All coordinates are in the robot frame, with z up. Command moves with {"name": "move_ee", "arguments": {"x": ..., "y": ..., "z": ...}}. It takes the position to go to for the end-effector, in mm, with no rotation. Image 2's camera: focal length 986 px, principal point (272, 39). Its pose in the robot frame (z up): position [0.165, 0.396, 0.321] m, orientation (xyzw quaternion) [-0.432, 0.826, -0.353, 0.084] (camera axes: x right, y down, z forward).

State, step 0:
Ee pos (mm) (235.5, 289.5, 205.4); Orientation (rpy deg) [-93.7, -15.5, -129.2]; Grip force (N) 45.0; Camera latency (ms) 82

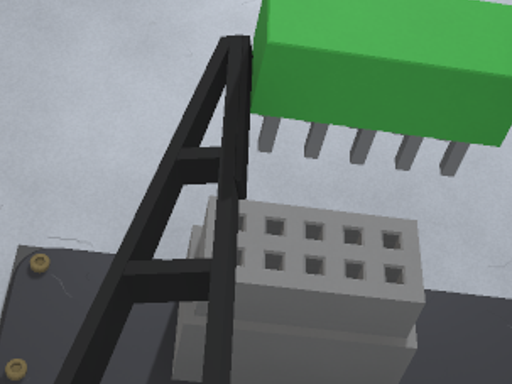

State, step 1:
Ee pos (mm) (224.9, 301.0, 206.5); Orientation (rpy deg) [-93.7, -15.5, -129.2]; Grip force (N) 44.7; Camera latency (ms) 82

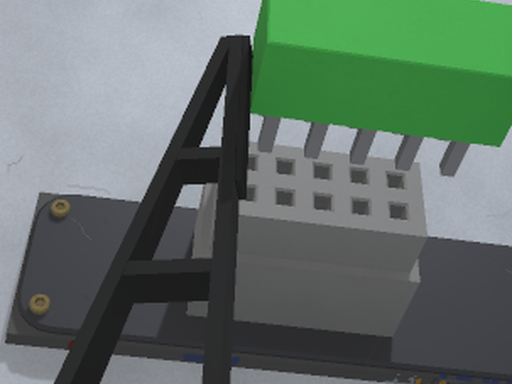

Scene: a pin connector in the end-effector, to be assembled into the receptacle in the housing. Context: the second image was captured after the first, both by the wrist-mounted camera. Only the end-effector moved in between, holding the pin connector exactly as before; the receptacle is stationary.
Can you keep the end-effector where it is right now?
{"name": "move_ee", "arguments": {"x": 224.9, "y": 301.0, "z": 206.5}}
